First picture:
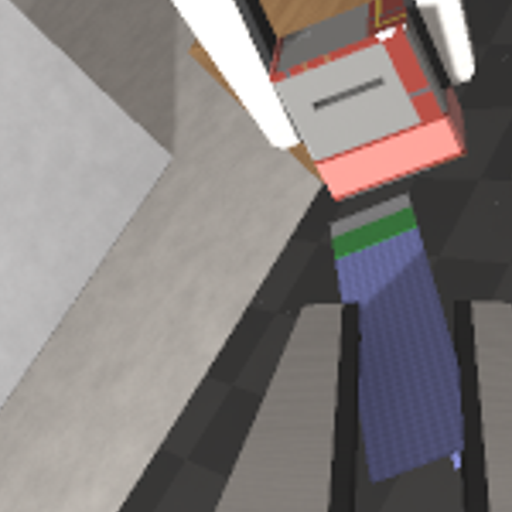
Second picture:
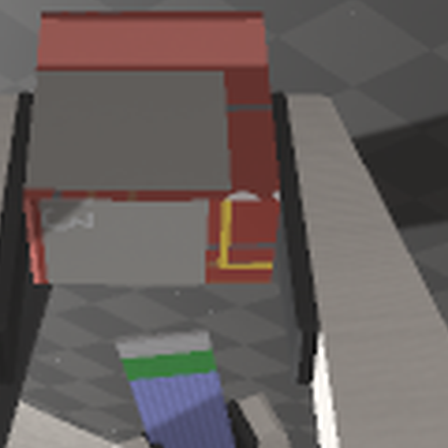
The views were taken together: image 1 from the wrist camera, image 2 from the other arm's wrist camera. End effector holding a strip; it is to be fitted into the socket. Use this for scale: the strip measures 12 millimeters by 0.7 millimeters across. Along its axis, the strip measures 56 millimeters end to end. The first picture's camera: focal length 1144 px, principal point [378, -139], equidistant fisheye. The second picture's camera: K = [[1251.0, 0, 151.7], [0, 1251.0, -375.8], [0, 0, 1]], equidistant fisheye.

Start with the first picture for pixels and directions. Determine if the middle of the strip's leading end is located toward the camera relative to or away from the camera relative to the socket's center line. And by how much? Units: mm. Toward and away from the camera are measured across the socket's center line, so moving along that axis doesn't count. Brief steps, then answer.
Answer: The first picture: tip at [369, 210], socket at [349, 94]
The second picture: tip at [161, 336], socket at [141, 230]
Let g be the gap along the axis, d the offset away from the first picture's camera, and s the offset to the right in the first picture
s ≈ 4.2 mm
In the first picture it looks 16.6 mm out along the axis: 0.46 g + 0.89 d - 0.02 s = 16.6
In the second picture it looks 14.5 mm out along the axis: 0.59 g - 0.73 d - 0.36 s = 14.5
Solving: g = 30.7 mm, d = 2.9 mm
Final answer: Away, 2.9 mm
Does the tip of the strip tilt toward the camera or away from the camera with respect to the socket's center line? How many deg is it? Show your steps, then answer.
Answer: Tip at [369, 210]
50 mm back along its center line: [418, 428]
If it were straight, that would be at [359, 458]
The difference has a component of 29.7 px toward the camera
At about 6.41 px/mm, that's 29.7 / 6.41 = 4.6 mm
Its back end leans asin(4.6 / 50) = 5° that way, so its tip points away from the camera
Final answer: Away, 5°
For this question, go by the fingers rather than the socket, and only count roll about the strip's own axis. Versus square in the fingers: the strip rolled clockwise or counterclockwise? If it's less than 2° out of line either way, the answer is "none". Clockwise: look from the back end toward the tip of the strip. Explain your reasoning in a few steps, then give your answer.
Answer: Across its tip, its midline runs from [330, 226] to [408, 195]
Square in the fingers, that would run from [327, 213] to [411, 207]
So it's rolled about 21° counterclockwise
Final answer: Counterclockwise
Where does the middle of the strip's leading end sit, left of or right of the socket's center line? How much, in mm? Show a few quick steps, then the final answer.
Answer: Tip at [369, 210], socket at [349, 94]
Gap along the axis ≈ 30.8 mm
Pushed straight in, it lands at [373, 110]
Its miss has a component of 25.2 px right
Scale that way ≈ 5.99 px/mm
Offset = 25.2 / 5.99 = 4.2 mm
Final answer: Right, 4.2 mm
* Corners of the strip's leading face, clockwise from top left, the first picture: [329, 224], [407, 193], [409, 197], [331, 228]
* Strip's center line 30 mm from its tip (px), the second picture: [191, 438]
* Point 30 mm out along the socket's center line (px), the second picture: [142, 361]
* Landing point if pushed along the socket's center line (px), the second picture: [163, 199]
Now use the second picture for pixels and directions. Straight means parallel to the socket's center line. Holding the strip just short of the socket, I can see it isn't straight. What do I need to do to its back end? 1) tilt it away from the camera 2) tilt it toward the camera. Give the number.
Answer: 1
